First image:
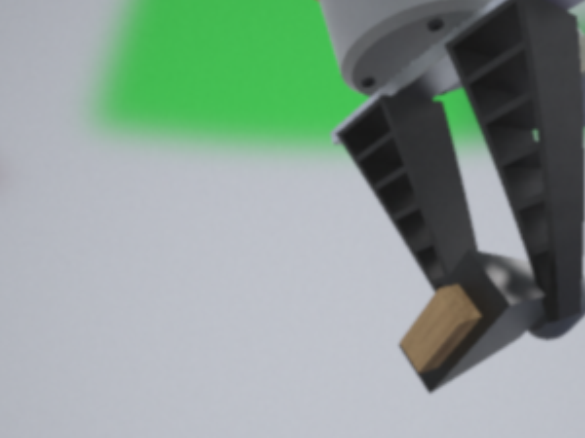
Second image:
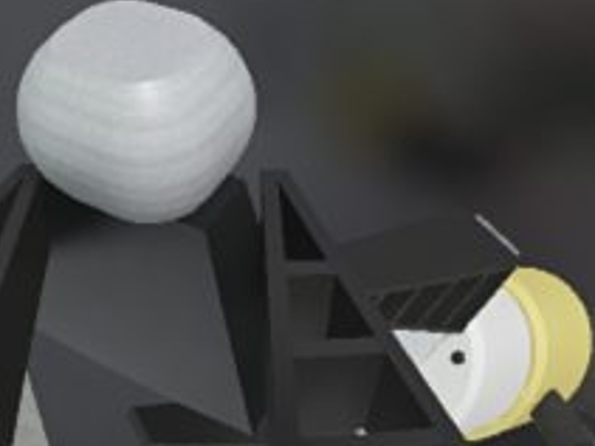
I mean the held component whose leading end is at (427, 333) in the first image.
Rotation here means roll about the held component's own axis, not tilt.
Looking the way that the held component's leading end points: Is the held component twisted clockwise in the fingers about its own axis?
yes
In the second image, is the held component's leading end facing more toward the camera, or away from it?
away
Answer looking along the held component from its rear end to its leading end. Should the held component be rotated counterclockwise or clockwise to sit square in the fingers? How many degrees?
28° counterclockwise
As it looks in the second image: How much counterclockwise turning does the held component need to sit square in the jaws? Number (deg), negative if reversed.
28
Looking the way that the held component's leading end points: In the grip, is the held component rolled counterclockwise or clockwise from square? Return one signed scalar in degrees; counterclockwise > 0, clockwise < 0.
-28
